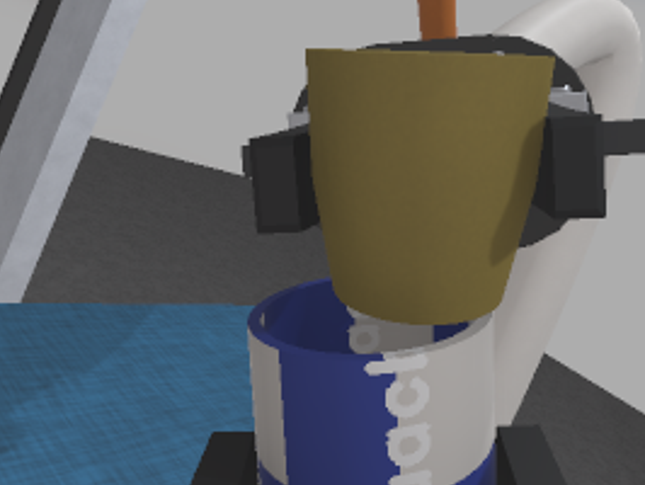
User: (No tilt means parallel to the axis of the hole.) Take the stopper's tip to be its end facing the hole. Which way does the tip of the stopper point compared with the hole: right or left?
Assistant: Left
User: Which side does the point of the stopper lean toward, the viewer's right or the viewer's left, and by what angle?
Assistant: The viewer's left, 4°
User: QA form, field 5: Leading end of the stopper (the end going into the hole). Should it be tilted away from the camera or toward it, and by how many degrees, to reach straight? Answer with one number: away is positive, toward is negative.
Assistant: -5°
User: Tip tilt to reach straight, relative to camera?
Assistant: 5° toward the camera.
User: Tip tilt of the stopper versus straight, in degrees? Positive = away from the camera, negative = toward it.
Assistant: +5°
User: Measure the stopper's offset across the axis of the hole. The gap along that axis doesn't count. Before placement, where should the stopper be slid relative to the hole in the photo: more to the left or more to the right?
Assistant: It should be slid more to the left.
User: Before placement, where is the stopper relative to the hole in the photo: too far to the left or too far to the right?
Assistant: It's too far to the right.
